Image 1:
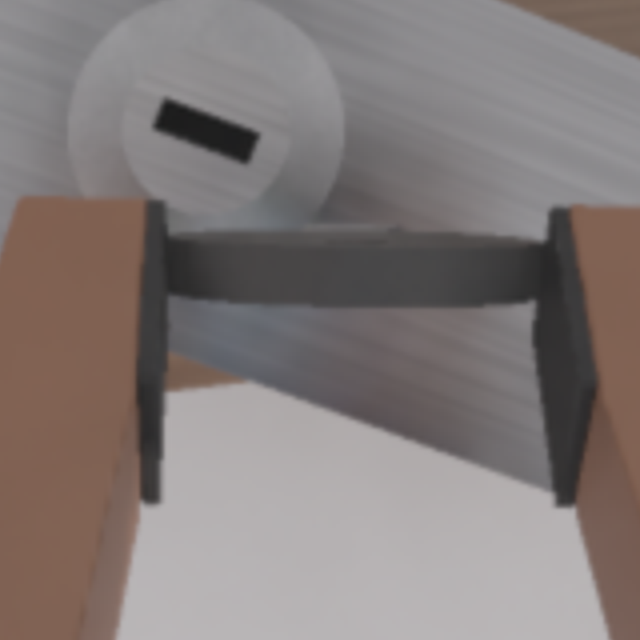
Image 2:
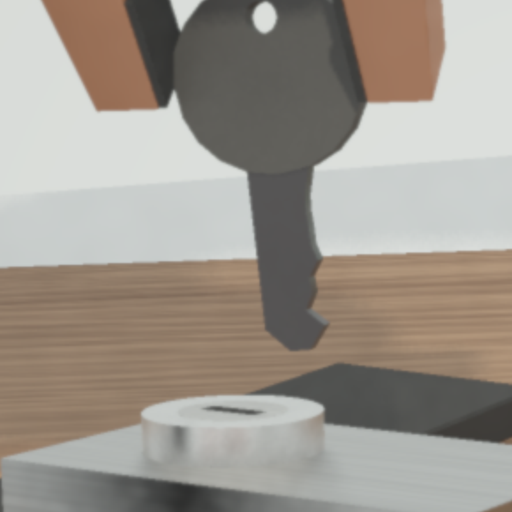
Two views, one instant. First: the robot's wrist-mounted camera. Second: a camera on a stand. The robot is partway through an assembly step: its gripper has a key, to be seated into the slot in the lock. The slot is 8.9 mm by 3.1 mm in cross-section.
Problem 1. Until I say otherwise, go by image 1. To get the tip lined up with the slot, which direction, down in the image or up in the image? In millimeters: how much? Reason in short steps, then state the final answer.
Tip at x=357, y=240, slot at x=206, y=130
Gap along the axis ≈ 9.8 mm
Pushed straight in, it lands at x=346, y=230
Its miss has a component of 100.8 px down in the image
Scale that way ≈ 11.58 px/mm
Offset = 100.8 / 11.58 = 8.7 mm
Answer: up, 8.7 mm
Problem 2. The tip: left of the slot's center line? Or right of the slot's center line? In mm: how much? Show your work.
Tip at x=357, y=240, slot at x=206, y=130
Gap along the axis ≈ 9.8 mm
Pushed straight in, it lands at x=346, y=230
Its miss has a component of 139.8 px right
Scale that way ≈ 11.61 px/mm
Offset = 139.8 / 11.61 = 12.0 mm
Answer: right, 12.0 mm
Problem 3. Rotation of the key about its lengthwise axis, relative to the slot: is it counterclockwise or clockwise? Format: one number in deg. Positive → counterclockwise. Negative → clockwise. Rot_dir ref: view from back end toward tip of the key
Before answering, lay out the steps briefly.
Across its tip, its midline runs from x=341, y=240 to x=373, y=240
Matched to the slot, that would run from x=343, y=234 to x=372, y=246
So it's rolled about 20° counterclockwise
Answer: 20
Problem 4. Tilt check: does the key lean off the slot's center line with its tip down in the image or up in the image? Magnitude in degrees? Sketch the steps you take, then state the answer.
Tip at x=357, y=240
30 mm back along its center line: x=355, y=261
If it were straight, that would be at x=402, y=279
The difference has a component of 18.1 px up in the image
At about 14.92 px/mm, that's 18.1 / 14.92 = 1.2 mm
Its back end leans asin(1.2 / 30) = 2° that way, so its tip points down in the image
Answer: down, 2°
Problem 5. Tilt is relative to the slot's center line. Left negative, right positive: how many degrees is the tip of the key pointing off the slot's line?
6°
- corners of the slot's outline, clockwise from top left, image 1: x=163, y=95, x=261, y=132, x=248, y=166, x=151, y=129
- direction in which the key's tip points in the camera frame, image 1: [0.02, -0.15, 0.99]
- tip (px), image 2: x=303, y=349
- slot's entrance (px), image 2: x=233, y=410
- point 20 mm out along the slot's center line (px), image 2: x=228, y=260
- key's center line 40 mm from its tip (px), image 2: x=266, y=31
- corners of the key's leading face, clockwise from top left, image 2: x=290, y=351, x=296, y=349, x=315, y=347, x=309, y=350
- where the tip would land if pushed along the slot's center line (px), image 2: x=304, y=425
